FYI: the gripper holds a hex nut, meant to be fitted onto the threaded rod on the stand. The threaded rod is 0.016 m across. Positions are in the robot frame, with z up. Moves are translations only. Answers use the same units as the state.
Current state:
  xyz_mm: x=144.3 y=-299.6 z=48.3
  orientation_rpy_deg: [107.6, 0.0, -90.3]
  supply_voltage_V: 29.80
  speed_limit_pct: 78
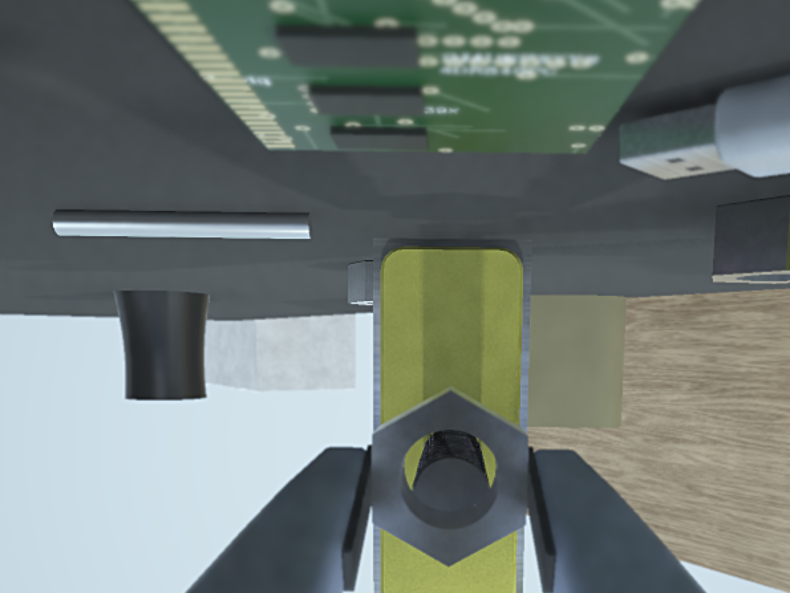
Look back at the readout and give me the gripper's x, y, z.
x=144.3 y=-299.6 z=48.3
